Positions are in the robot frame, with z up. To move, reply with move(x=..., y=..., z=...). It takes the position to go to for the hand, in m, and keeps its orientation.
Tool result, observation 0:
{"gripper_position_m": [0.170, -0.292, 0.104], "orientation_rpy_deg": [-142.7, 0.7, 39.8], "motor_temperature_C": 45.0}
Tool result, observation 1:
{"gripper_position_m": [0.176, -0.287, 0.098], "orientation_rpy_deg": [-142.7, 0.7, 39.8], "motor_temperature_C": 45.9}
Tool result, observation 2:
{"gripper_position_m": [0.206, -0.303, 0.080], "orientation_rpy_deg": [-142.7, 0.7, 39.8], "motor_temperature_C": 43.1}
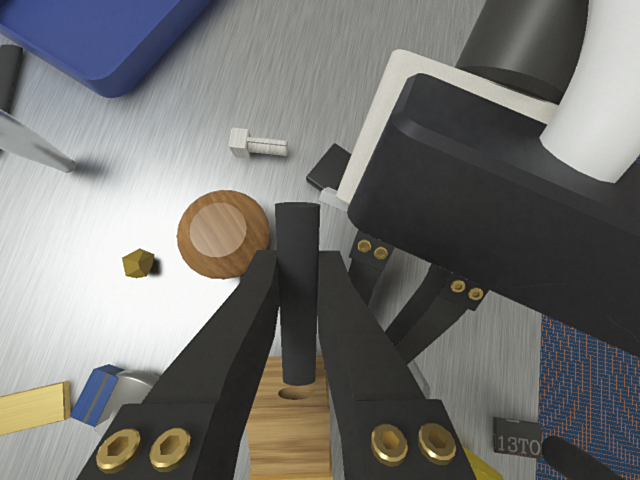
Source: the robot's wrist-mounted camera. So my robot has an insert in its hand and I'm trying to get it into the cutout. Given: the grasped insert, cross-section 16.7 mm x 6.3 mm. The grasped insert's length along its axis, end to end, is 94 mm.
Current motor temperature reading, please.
43.1 C

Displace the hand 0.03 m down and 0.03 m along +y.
move(x=0.206, y=-0.273, z=0.050)
